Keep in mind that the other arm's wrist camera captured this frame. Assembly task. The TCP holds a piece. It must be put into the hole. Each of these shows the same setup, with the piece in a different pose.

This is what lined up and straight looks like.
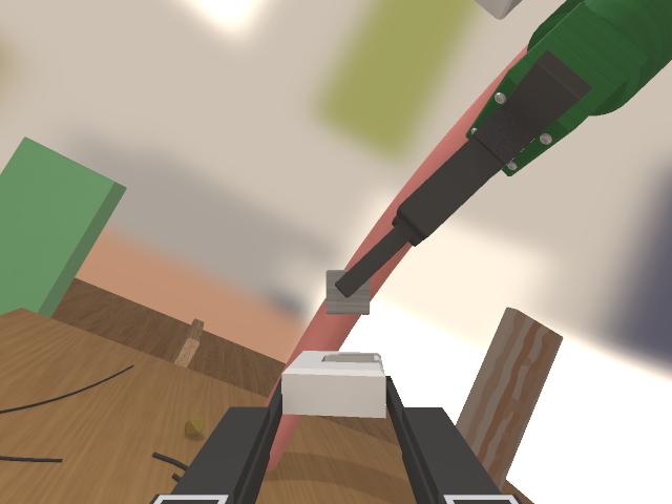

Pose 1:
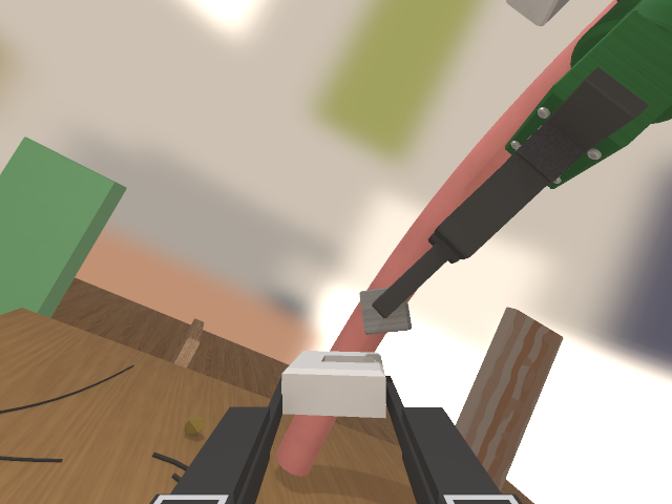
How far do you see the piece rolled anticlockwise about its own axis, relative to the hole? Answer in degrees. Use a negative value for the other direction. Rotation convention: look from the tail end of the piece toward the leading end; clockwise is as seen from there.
-15
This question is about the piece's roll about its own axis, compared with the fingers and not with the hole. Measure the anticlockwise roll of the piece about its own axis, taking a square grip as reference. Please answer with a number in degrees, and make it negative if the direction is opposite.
-10
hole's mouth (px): [348, 358]
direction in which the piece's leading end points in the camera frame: [0.12, 0.97, -0.20]
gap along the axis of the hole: 13 mm

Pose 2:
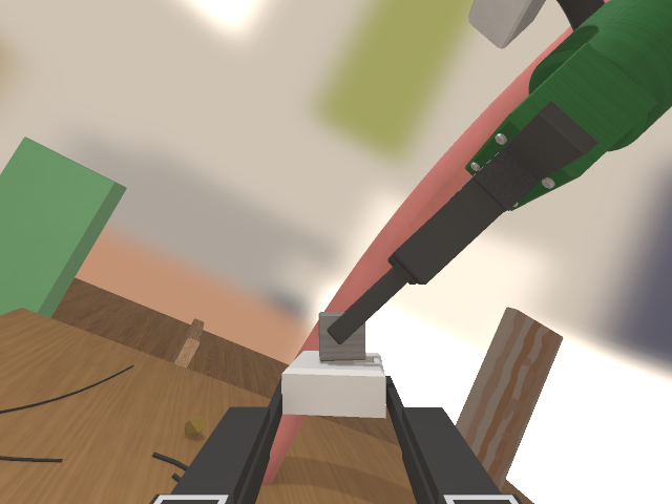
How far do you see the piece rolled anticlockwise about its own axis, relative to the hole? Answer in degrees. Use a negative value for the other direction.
10
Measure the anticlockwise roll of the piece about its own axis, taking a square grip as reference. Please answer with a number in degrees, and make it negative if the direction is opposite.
10
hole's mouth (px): [348, 358]
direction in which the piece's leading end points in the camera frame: [0.00, 1.00, -0.05]
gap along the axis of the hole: 1 mm

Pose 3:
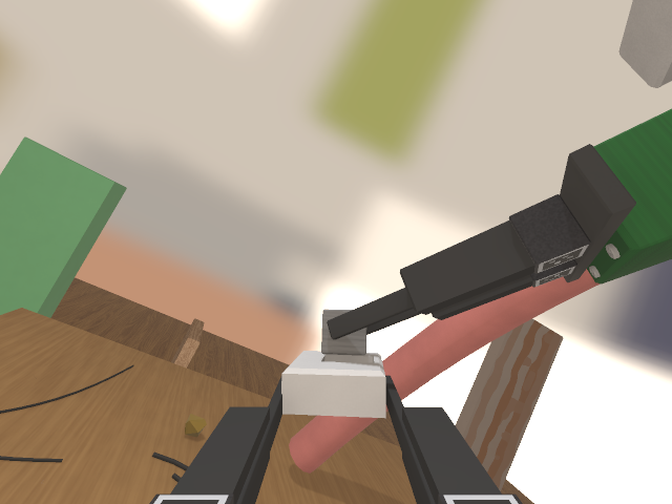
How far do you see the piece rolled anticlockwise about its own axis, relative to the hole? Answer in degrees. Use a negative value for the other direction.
-2
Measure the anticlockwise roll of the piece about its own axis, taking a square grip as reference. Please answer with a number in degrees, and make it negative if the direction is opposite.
21
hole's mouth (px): [348, 358]
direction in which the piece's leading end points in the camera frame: [-0.03, 0.97, -0.24]
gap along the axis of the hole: 2 mm

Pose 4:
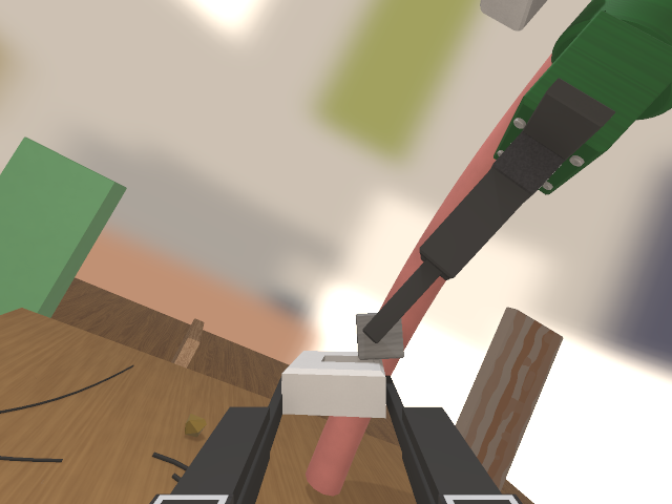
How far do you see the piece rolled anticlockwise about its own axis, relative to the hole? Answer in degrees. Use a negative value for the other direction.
4
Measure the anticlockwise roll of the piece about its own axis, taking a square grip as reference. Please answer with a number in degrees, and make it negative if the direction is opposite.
14
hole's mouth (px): [348, 358]
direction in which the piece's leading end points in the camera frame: [0.05, 0.99, -0.14]
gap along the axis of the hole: 1 mm
